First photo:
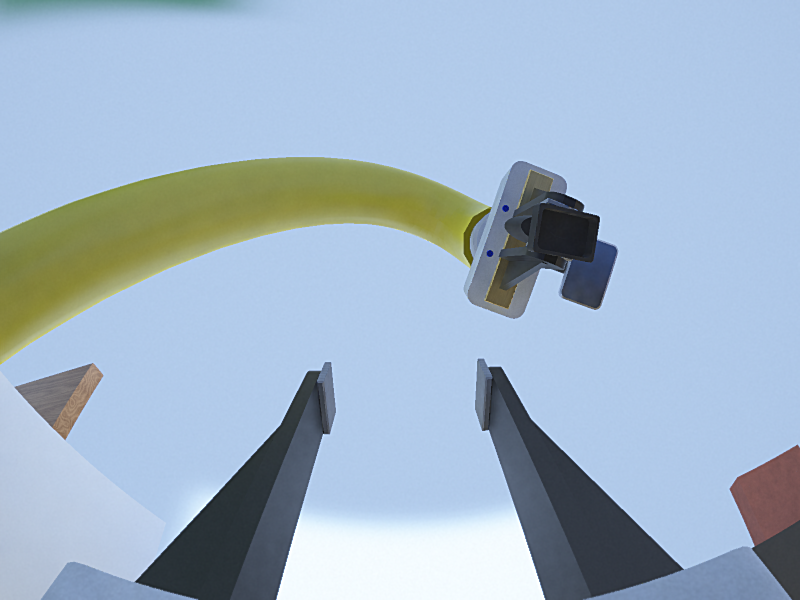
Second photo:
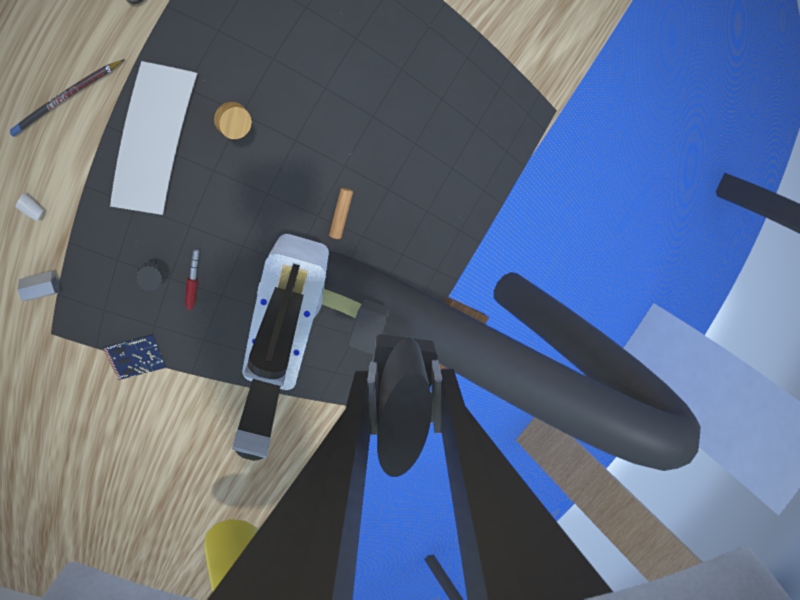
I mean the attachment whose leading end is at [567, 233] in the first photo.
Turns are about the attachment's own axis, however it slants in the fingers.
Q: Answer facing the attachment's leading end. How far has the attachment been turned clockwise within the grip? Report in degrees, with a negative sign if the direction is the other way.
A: -11
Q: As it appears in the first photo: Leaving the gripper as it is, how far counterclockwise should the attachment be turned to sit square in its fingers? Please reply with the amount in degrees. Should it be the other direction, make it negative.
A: -11
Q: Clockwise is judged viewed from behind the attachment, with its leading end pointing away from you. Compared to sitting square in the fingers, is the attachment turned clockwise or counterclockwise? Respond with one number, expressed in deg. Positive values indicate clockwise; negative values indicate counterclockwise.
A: 11
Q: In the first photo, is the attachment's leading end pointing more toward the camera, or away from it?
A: toward
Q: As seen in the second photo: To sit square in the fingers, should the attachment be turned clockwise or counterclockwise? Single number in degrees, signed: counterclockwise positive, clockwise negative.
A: 11
